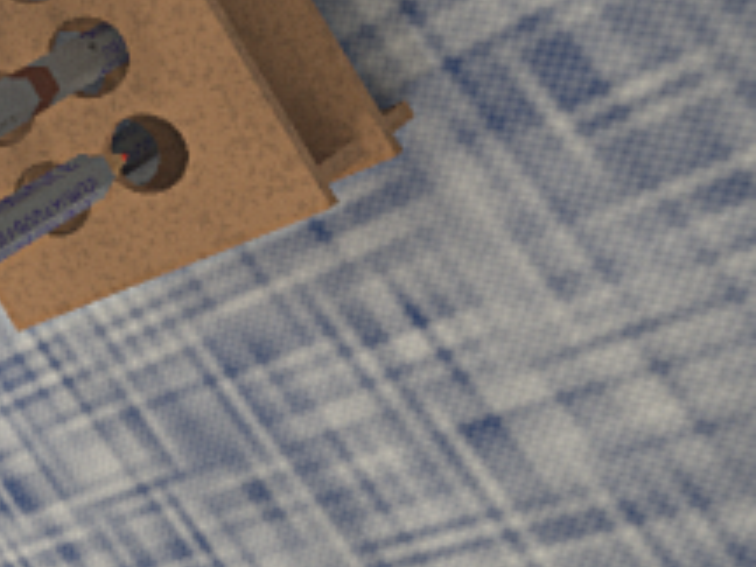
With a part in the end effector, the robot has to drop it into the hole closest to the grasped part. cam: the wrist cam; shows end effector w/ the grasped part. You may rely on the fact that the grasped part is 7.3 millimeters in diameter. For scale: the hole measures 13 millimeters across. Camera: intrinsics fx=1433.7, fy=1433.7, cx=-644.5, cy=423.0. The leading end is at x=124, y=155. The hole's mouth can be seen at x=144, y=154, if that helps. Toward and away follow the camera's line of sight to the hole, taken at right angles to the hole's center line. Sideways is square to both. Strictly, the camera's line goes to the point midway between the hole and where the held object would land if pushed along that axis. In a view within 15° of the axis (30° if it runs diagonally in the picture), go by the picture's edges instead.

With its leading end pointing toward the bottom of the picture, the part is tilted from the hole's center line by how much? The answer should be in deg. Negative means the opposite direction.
1

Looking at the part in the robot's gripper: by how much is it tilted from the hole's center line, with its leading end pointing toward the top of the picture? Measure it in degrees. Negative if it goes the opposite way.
-1

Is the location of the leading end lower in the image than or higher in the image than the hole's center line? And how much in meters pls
0.001 m higher

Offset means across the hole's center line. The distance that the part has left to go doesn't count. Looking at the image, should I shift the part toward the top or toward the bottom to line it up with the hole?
Shift it toward the bottom of the image.

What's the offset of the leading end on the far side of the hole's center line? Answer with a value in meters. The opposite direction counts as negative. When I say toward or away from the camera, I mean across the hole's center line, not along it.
-0.004

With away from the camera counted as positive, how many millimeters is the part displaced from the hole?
-4 mm

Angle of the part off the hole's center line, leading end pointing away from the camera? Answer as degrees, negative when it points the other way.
0
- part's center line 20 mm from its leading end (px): x=49, y=200
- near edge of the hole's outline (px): x=179, y=131
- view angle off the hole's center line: 32 deg
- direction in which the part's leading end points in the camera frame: [0.78, -0.41, 0.47]

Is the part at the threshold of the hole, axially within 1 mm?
no
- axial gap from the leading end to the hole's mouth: 0.011 m
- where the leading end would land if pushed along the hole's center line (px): x=161, y=131
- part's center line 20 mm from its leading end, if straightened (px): x=52, y=203
